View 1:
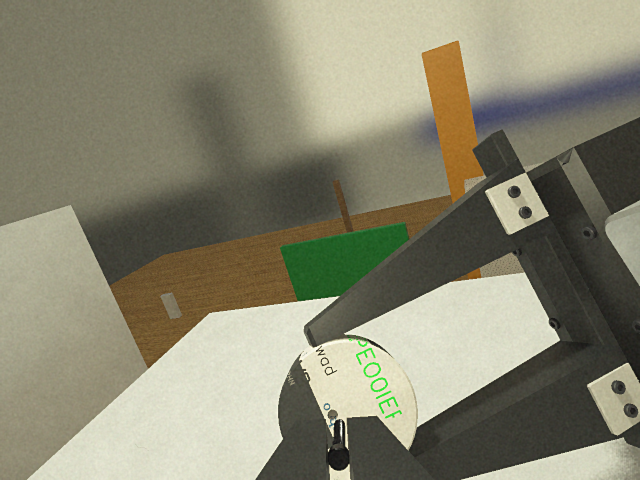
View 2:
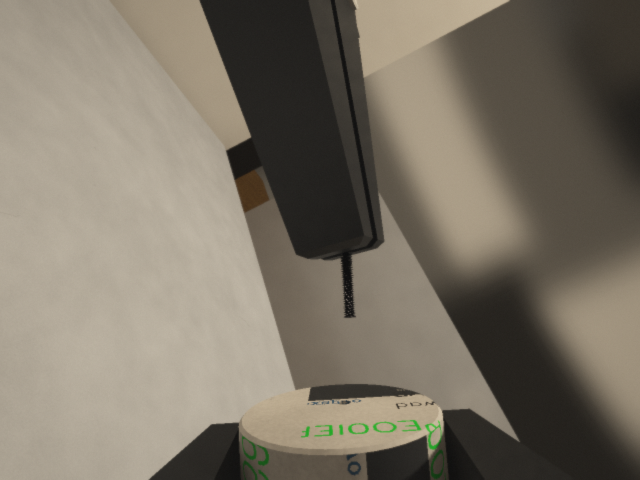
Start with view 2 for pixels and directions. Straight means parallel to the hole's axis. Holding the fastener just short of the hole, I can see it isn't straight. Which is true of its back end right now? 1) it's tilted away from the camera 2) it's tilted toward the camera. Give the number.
1
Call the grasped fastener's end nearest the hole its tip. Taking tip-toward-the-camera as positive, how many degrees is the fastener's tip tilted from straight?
2 degrees
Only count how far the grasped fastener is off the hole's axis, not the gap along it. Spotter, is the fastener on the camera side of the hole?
Yes
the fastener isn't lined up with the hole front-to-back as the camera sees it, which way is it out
forward, toward the camera
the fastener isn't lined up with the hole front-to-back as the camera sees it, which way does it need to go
back, away from the camera
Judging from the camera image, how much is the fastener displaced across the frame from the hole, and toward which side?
2.7 mm toward the right
